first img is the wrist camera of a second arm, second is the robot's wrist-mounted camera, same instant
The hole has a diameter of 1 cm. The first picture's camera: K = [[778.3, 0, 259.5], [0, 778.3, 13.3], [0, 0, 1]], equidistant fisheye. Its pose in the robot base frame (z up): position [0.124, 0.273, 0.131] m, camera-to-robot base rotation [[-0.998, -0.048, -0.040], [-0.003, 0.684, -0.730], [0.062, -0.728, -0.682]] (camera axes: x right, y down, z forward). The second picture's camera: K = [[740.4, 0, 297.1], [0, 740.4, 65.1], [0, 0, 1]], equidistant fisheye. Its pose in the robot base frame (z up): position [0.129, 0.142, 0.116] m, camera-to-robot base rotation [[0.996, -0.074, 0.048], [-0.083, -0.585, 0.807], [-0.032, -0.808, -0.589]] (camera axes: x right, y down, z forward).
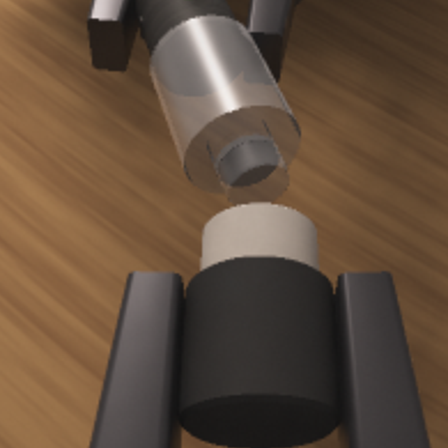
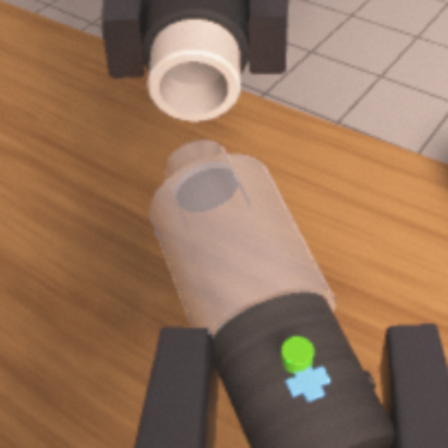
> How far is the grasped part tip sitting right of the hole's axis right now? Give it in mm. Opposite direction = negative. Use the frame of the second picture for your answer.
0
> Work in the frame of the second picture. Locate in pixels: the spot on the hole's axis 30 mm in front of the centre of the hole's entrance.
[189, 259]
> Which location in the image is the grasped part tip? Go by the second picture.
[195, 161]
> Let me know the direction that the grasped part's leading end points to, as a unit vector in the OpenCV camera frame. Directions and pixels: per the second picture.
[-0.40, -0.63, 0.67]
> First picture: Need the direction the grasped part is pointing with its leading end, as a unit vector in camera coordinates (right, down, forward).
[0.32, 0.56, -0.76]
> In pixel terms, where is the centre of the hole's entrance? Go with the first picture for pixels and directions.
[259, 234]
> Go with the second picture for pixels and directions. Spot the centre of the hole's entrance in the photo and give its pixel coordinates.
[193, 88]
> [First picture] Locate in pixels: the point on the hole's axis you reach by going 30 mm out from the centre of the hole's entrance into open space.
[259, 57]
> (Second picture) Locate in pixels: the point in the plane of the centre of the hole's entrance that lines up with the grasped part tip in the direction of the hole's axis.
[196, 111]
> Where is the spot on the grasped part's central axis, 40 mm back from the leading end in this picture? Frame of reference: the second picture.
[314, 423]
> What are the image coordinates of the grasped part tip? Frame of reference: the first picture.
[259, 187]
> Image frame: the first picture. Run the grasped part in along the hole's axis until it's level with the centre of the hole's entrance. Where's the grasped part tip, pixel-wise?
[259, 253]
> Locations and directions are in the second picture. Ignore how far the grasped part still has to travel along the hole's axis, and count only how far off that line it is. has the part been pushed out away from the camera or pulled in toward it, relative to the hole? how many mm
pushed out away from the camera, 4 mm
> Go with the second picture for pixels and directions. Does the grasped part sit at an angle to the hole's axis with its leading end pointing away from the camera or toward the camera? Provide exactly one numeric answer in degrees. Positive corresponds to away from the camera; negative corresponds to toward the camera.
-2
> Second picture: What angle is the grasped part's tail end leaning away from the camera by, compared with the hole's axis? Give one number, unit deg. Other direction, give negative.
2
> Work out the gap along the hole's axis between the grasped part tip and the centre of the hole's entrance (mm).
10 mm
